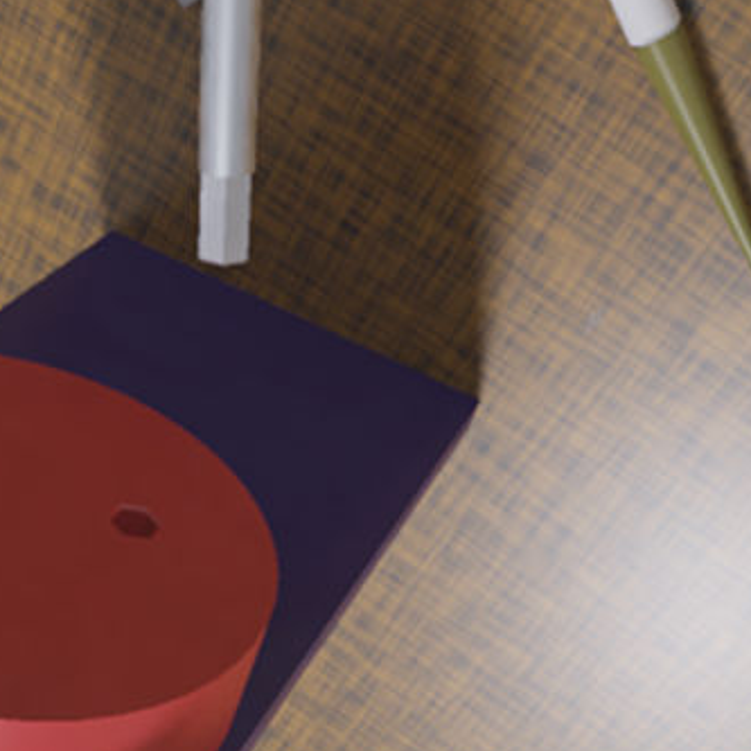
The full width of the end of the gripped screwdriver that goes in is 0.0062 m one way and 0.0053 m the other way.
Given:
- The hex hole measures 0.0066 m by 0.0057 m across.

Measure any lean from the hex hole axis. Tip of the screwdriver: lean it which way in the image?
Left
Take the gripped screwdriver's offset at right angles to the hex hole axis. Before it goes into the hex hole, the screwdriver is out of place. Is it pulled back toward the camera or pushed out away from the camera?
Pulled back
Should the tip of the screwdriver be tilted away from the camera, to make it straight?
Yes
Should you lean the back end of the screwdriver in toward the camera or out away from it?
toward
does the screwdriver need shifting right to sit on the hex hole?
no
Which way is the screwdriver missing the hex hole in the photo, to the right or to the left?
It's missing it to the right.
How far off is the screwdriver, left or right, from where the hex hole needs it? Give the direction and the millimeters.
1 mm right
